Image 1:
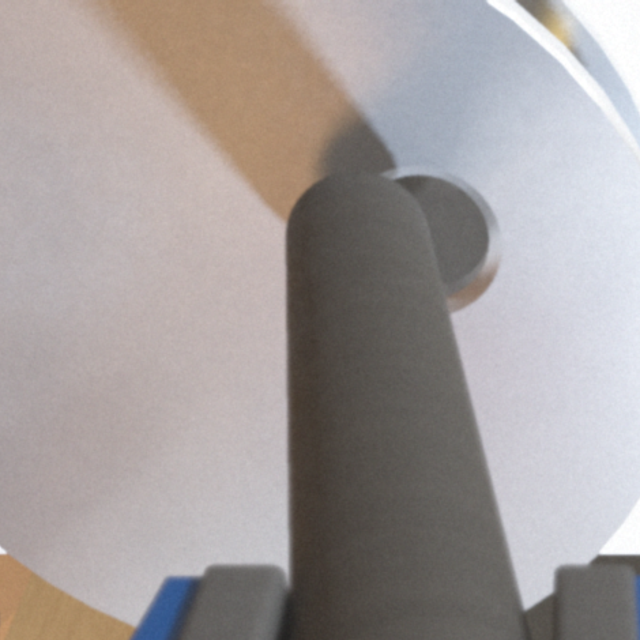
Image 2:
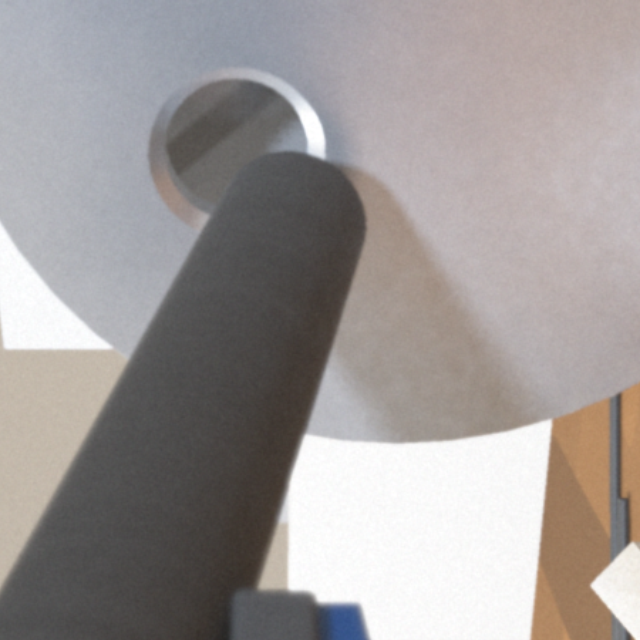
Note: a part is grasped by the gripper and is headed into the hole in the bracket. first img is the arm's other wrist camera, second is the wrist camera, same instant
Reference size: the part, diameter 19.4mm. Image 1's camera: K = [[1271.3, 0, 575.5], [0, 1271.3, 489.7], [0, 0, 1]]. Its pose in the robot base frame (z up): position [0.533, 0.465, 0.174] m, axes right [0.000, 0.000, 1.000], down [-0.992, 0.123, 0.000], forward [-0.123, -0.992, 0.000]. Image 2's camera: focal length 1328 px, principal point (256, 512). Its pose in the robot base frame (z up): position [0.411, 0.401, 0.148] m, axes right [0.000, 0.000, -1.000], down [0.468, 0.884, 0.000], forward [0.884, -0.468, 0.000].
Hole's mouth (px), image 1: (421, 244)
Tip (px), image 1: (357, 239)
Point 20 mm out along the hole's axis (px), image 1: (406, 305)
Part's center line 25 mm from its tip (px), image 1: (368, 319)
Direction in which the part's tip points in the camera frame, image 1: [-0.19, -0.55, 0.81]
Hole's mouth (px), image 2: (236, 156)
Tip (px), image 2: (292, 223)
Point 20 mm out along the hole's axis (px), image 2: (234, 213)
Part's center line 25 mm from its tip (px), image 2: (255, 309)
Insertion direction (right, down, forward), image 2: [0.00, -0.57, 0.82]
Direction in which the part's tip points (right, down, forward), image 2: [0.19, -0.57, 0.80]
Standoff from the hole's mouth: 10 mm
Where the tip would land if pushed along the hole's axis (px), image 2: (290, 194)
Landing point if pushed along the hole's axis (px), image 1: (368, 210)
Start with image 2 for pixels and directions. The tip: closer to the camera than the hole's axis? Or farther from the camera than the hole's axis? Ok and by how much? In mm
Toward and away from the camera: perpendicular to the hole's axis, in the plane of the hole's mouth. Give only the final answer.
5 mm farther
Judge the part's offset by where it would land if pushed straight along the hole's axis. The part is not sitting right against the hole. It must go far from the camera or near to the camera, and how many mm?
Near to the camera, by 5 mm.
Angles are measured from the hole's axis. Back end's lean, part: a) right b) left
b
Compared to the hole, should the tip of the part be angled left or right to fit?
Left.
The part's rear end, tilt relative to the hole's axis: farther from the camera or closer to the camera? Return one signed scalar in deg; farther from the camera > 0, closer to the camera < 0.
0
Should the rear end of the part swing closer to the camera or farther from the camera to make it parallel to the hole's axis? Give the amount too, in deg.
0°
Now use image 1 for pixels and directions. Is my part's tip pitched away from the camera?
Yes.
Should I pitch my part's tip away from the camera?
No.
